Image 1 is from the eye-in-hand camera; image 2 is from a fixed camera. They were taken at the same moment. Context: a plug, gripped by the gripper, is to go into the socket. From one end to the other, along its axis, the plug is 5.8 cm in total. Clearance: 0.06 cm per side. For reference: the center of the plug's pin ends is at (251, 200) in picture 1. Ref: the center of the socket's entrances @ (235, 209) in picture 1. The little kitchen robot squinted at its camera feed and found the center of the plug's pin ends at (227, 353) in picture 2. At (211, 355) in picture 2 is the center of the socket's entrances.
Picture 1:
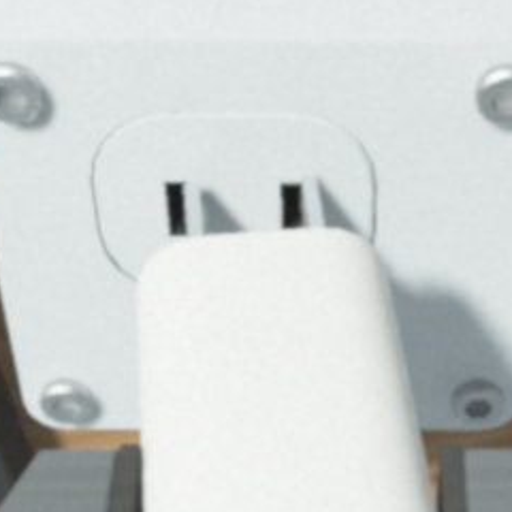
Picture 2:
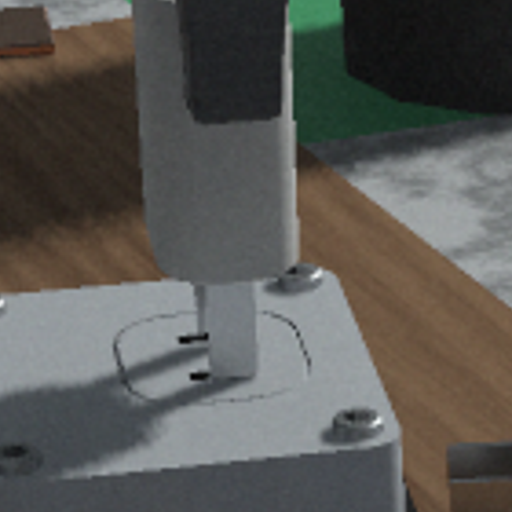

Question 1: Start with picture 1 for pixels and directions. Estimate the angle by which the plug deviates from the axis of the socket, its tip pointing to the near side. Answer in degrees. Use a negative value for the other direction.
-1
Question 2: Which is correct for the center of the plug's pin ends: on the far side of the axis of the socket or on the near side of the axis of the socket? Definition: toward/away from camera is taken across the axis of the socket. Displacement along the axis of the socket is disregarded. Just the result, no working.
near side
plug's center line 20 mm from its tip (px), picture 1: (265, 318)
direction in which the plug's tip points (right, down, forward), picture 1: [-0.11, -0.74, 0.67]
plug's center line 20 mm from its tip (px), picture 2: (220, 224)
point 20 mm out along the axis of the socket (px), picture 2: (201, 219)
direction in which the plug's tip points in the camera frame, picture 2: [-0.08, 0.83, 0.55]
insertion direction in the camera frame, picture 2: [-0.04, 0.89, 0.46]
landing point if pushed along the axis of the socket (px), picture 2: (227, 359)
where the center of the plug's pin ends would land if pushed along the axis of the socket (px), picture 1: (251, 195)
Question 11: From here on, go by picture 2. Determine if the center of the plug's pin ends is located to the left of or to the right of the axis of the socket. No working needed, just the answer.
right
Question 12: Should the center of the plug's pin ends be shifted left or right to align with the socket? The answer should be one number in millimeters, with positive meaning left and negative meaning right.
2
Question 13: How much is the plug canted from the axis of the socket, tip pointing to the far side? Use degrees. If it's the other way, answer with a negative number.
6
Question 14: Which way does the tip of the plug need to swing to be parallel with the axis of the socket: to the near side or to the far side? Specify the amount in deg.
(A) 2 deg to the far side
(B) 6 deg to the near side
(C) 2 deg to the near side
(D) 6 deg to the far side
B
